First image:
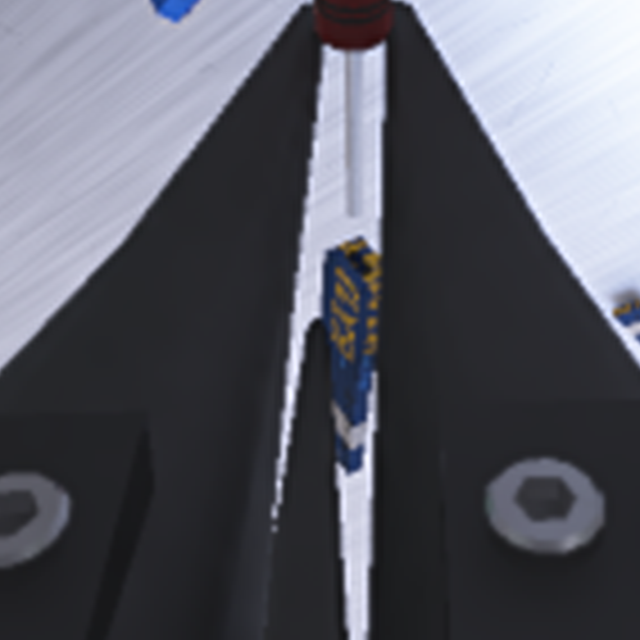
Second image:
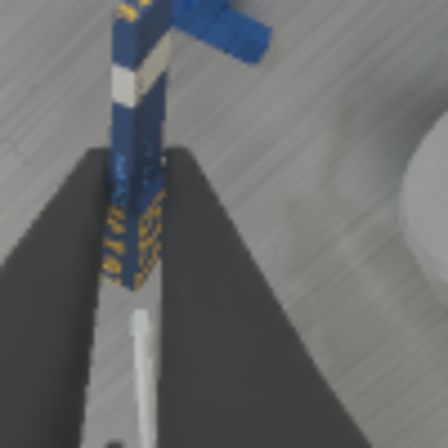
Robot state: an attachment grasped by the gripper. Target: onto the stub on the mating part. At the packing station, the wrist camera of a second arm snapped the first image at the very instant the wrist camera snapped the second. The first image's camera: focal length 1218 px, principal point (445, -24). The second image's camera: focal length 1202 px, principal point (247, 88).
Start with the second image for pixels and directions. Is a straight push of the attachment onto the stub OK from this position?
No. Swing the attachment's tail end 4° left and 10° farther from the camera, pivoting on its leading end. Twist it 27° counterclockwise, as seen from its tail end. Move the attachment 0.5 mm right and 1.2 mm farther from the camera. Then guide it straight on.
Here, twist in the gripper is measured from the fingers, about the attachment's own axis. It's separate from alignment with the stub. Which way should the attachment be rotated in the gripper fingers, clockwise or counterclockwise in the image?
Counterclockwise
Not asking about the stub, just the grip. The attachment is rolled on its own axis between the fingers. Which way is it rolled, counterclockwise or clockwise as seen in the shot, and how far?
Clockwise, 27°
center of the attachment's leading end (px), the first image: (359, 262)
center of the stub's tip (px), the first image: (355, 203)
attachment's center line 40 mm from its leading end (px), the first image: (343, 434)
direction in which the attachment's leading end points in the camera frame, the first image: [0.10, -0.83, -0.55]
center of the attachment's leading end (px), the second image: (132, 259)
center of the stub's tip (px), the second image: (140, 321)
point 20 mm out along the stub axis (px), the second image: (133, 211)
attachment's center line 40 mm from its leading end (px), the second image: (142, 29)
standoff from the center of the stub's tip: 12.8 mm
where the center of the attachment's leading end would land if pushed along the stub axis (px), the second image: (137, 328)
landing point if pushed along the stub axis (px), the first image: (359, 210)
